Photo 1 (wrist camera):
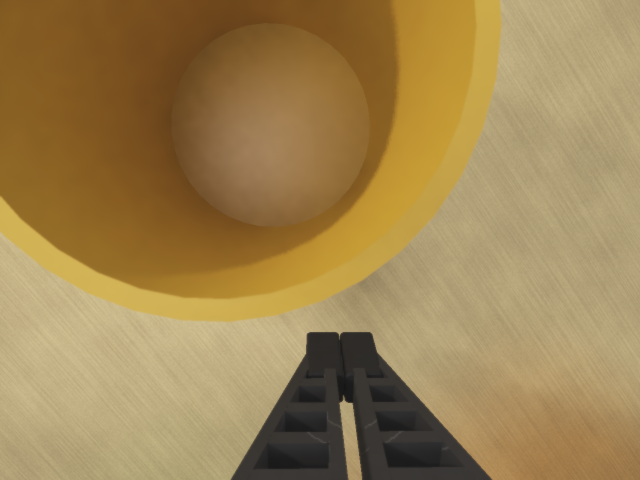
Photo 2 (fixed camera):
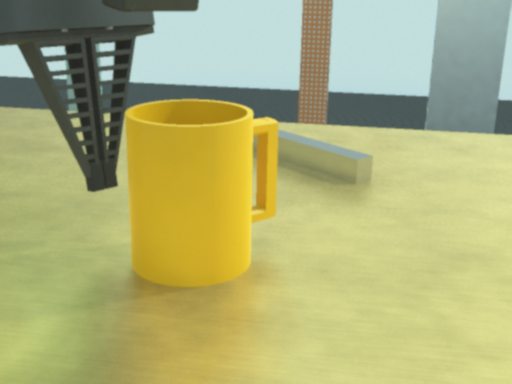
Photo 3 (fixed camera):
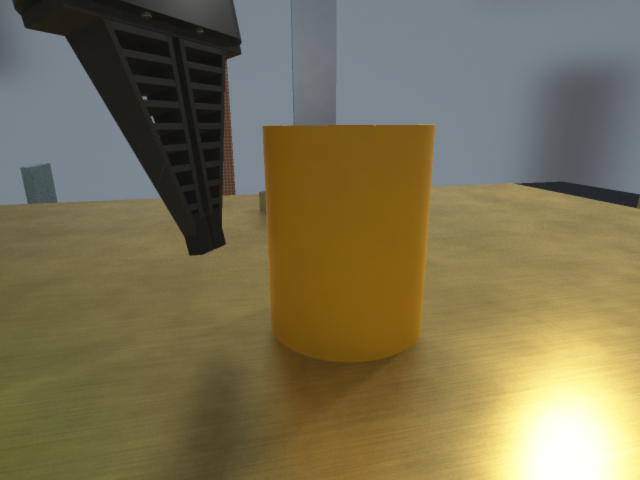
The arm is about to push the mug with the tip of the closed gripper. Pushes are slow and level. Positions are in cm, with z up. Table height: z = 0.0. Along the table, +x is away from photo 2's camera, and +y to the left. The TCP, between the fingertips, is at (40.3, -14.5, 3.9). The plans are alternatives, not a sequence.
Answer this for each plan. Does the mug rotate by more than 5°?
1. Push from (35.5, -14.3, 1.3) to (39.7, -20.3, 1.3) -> Yes
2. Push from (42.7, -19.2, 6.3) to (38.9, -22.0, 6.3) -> Yes
